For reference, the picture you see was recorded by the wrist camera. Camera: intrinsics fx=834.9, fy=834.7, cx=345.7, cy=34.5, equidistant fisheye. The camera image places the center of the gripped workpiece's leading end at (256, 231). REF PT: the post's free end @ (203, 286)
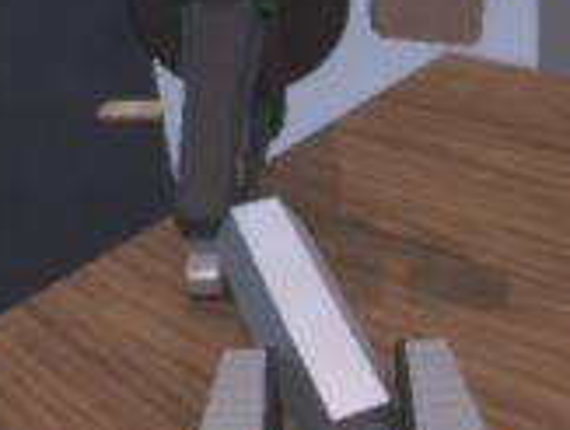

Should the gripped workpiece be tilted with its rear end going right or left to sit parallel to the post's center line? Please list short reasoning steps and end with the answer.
Leading end at (256, 231)
30 mm back along its center line: (323, 365)
If it were straight, that would be at (251, 376)
The difference has a component of 71.5 px right
At about 7.19 px/mm, that's 71.5 / 7.19 = 9.9 mm
Its rear end leans asin(9.9 / 30) = 19° that way, so its leading end points left
So: Left
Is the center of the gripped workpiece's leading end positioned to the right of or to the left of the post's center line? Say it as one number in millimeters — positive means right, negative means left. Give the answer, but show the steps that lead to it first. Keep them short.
Leading end at (256, 231), post at (203, 286)
Gap along the axis ≈ 11.5 mm
Pushed straight on, it lands at (258, 186)
Its miss has a component of 46.9 px right
Scale that way ≈ 5.4 px/mm
Offset = 46.9 / 5.4 = 8.7 mm
So: 8.7
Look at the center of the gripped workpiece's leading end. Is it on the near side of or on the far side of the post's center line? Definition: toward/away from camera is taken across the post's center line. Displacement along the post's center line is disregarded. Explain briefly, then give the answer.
Leading end at (256, 231), post at (203, 286)
Gap along the axis ≈ 11.5 mm
Pushed straight on, it lands at (258, 186)
Its miss has a component of 103.4 px to the near side
Scale that way ≈ 3.86 px/mm
Offset = 103.4 / 3.86 = 26.8 mm
So: Near side
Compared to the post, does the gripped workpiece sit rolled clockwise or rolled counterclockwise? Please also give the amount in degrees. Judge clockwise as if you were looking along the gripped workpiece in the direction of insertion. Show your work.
Across its leading end, its midline runs from (225, 254) to (288, 208)
Matched to the post, that would run from (218, 242) to (294, 221)
So it's rolled about 29° counterclockwise
So: Counterclockwise, 29°
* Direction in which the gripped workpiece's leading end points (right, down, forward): [-0.39, -0.46, 0.80]
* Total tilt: 20°
